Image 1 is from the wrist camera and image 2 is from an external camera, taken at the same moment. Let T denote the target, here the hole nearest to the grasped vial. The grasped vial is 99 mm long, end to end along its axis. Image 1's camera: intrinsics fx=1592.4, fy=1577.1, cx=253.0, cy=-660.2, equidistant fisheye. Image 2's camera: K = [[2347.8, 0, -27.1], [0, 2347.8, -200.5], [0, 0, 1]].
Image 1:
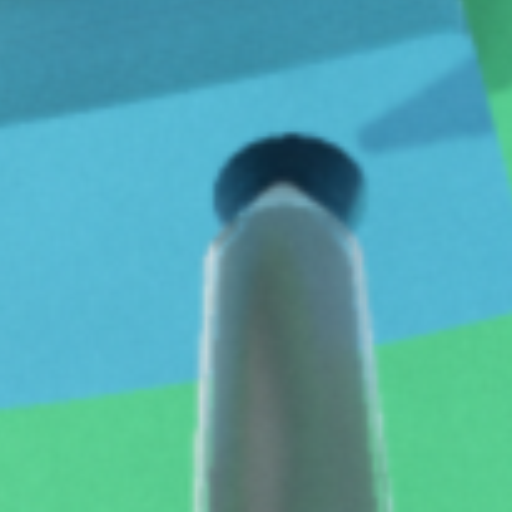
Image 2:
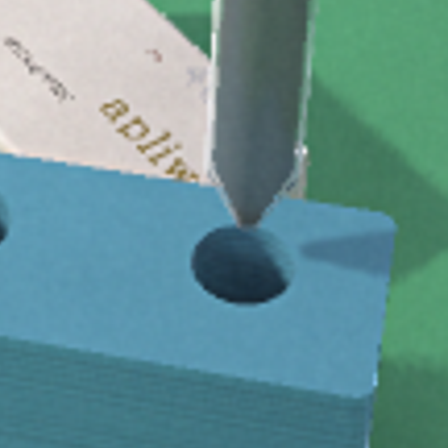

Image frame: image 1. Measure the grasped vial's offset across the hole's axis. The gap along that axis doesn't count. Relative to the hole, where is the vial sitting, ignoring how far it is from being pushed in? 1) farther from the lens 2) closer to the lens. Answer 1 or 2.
2
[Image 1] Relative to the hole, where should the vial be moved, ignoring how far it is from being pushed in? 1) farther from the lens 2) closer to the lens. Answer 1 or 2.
1
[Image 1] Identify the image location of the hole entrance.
(291, 198)
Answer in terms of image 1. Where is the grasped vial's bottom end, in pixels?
(282, 199)
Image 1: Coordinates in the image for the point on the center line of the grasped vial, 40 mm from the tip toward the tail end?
(291, 475)
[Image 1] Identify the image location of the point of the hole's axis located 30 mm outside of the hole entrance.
(294, 382)
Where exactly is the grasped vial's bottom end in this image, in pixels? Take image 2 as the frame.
(248, 222)
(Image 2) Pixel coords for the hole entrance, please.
(243, 264)
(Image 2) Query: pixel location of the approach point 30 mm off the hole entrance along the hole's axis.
(253, 112)
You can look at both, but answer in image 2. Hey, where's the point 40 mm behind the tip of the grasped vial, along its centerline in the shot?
(264, 14)
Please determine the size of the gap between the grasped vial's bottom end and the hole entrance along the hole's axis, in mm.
5 mm
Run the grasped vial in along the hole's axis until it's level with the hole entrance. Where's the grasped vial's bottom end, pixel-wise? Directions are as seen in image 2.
(246, 247)
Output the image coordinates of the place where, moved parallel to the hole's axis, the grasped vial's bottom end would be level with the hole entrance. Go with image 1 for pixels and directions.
(282, 172)
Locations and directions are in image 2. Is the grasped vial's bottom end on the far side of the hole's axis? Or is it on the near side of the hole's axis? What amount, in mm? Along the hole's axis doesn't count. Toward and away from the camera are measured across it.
far side, 3 mm
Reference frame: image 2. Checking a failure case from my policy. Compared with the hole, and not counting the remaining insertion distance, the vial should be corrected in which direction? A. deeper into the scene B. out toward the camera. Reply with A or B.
B
